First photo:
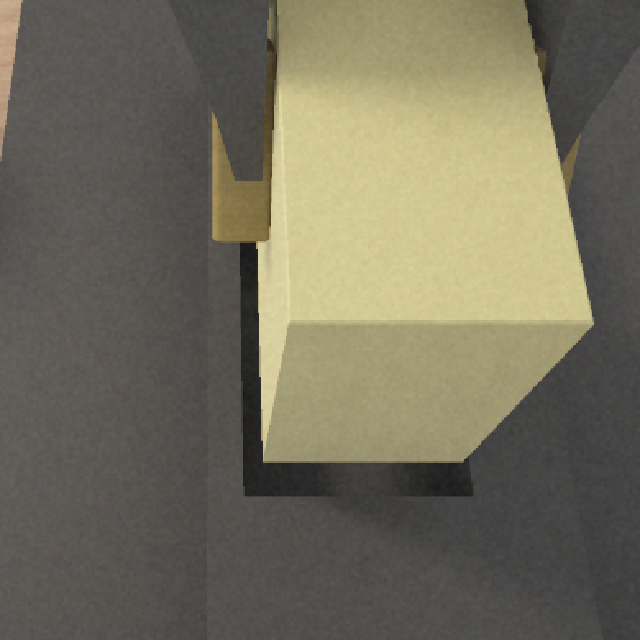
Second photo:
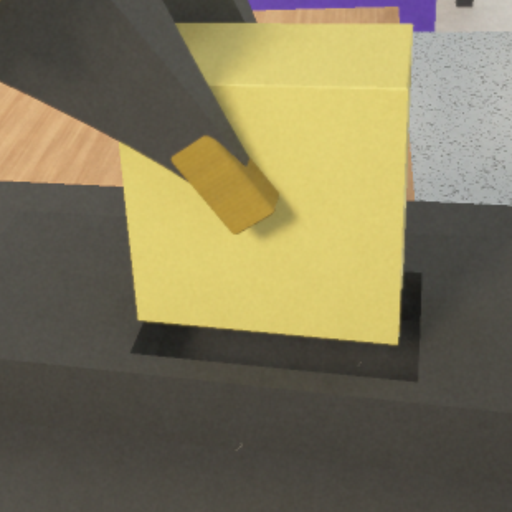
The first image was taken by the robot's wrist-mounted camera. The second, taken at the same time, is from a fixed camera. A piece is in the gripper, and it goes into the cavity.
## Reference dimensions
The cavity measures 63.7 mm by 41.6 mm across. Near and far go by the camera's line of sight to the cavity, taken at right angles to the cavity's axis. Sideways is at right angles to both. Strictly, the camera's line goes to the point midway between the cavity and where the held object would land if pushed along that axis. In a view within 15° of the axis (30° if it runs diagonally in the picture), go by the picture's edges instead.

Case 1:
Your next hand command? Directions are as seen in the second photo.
It's lined up and straight, so slide it straight in.

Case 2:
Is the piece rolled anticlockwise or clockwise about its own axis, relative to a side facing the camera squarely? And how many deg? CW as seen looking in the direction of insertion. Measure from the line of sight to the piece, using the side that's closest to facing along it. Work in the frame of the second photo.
9 degrees clockwise
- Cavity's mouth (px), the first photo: (346, 335)
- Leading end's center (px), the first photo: (351, 314)
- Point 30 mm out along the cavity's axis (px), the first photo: (371, 261)
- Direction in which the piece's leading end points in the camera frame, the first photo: [0.00, 0.44, 0.90]
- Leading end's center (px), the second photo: (275, 287)
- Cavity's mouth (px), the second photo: (281, 311)
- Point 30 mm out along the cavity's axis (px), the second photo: (277, 202)
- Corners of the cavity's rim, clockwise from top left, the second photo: (172, 255), (422, 272), (418, 382), (129, 353)
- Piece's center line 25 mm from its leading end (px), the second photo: (272, 195)
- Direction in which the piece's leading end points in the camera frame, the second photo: [0.09, 0.89, 0.46]
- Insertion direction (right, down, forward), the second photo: [0.10, 0.89, 0.45]
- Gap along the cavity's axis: 6.8 mm
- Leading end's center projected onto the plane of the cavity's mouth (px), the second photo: (276, 311)
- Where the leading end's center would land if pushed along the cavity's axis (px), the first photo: (346, 329)

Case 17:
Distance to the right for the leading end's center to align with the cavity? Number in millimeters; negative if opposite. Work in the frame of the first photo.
0.4
